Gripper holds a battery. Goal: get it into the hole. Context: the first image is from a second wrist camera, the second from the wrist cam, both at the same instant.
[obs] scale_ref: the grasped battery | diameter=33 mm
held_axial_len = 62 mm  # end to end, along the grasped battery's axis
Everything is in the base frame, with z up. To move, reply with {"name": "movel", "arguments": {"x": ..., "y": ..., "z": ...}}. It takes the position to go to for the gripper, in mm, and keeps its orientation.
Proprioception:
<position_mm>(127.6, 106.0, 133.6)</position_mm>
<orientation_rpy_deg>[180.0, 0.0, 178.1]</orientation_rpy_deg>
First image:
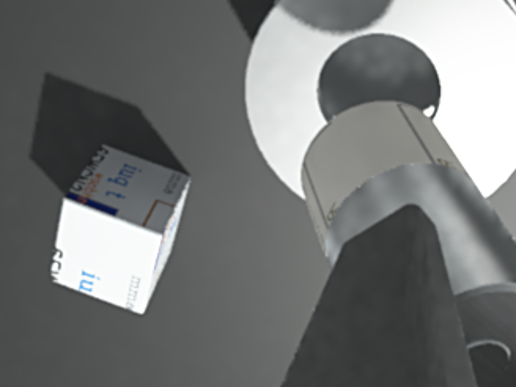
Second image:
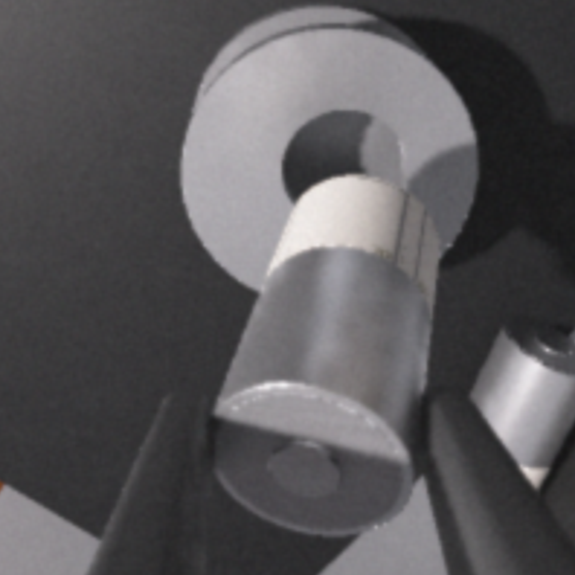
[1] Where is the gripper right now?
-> (127.6, 106.0, 133.6)
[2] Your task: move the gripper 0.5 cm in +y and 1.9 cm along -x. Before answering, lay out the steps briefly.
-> Now at (127.6, 106.0, 133.6)
Move by (-19.0, 5.0, 0.0)
x: 127.6 - 19.0 = 108.6
y: 106.0 + 5.0 = 111.0
z: 133.6 + 0.0 = 133.6
=> {"name": "movel", "arguments": {"x": 108.6, "y": 111.0, "z": 133.6}}
